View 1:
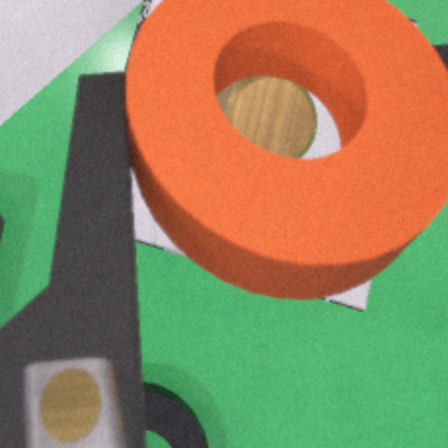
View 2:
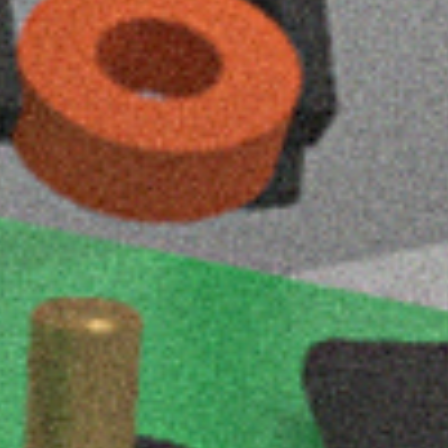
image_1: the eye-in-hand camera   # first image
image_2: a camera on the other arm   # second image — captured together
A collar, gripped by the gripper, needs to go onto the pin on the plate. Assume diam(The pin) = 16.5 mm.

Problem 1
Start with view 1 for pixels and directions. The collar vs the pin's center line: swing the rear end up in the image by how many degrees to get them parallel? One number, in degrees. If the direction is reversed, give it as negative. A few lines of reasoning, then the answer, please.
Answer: Leading end at (271, 135)
10 mm back along its center line: (284, 99)
If it were straight, that would be at (291, 145)
The difference has a component of 45.5 px up in the image
At about 8.72 px/mm, that's 45.5 / 8.72 = 5.2 mm
Its rear end leans asin(5.2 / 10) = 31° that way, so its leading end points down in the image
Final answer: -31
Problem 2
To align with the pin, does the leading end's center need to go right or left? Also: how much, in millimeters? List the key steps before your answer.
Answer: Leading end at (271, 135), pin at (272, 119)
Gap along the axis ≈ 26.1 mm
Pushed straight on, it lands at (236, 117)
Its miss has a component of 35.9 px left
Scale that way ≈ 5.67 px/mm
Offset = 35.9 / 5.67 = 6.3 mm
Final answer: Right, 6.3 mm
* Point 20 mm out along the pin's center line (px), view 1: (306, 132)
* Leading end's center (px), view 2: (140, 132)
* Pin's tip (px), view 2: (86, 308)
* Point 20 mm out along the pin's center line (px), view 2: (93, 174)
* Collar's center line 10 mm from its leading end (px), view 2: (153, 78)
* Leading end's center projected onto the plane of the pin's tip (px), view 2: (129, 309)
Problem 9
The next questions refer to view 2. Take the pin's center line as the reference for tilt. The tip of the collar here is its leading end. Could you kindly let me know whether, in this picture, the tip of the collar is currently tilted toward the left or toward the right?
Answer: The tip is tilted toward the left.
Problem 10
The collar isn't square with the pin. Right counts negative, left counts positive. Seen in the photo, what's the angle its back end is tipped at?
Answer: -7°
